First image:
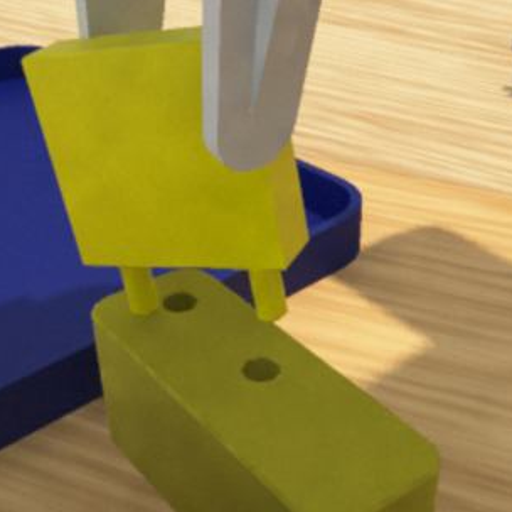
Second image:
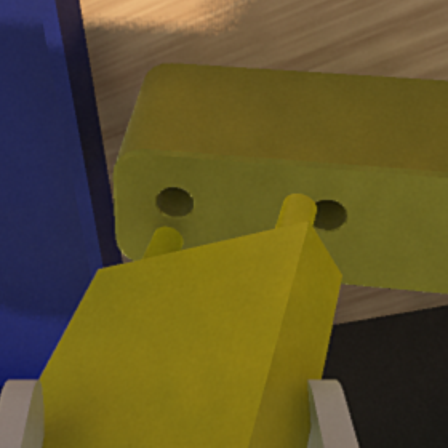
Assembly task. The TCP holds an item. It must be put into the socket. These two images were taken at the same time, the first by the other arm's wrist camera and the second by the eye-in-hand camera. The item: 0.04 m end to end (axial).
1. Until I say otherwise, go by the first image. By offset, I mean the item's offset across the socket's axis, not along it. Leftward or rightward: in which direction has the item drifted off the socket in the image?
Leftward
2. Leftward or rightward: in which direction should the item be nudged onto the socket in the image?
Rightward
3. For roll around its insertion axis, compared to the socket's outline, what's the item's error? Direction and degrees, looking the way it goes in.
Counterclockwise 31.0°
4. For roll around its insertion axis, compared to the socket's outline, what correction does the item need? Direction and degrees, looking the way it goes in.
Clockwise 31.0°
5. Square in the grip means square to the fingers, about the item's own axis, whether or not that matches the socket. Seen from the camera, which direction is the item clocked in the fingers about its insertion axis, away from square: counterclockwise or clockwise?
counterclockwise
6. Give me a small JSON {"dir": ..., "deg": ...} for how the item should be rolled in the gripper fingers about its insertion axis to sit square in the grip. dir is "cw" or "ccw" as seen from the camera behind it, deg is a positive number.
{"dir": "cw", "deg": 32.1}
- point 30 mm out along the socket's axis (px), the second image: (235, 383)
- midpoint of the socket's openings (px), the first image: (218, 333)
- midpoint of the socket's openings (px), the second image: (250, 209)
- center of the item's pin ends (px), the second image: (232, 220)
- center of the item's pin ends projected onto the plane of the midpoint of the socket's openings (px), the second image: (233, 209)
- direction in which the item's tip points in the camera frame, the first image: [0.18, 0.86, 0.48]
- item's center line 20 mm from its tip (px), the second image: (189, 331)
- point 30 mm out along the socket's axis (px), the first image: (207, 146)
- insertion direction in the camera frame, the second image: [0.13, -0.48, 0.87]
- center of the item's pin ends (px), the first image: (207, 313)
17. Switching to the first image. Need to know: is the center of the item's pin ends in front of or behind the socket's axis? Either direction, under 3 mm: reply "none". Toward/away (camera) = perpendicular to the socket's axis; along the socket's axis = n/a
none
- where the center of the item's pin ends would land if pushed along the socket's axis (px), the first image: (208, 326)
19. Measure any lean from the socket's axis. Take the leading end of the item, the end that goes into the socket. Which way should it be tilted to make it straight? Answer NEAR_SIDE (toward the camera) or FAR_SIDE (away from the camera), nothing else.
FAR_SIDE
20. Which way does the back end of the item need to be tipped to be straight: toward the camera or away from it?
The back end needs to be tipped toward the camera.
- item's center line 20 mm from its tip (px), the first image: (177, 187)
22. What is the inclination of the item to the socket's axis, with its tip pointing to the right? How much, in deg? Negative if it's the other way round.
8.7
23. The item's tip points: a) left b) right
b
